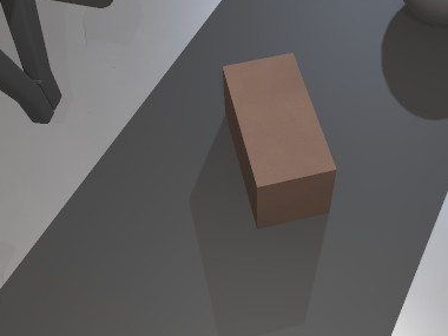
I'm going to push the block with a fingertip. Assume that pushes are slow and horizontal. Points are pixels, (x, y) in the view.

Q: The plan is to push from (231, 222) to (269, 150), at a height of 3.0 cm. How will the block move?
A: It slides, and turns counterclockwise by about 20° (seen from above).
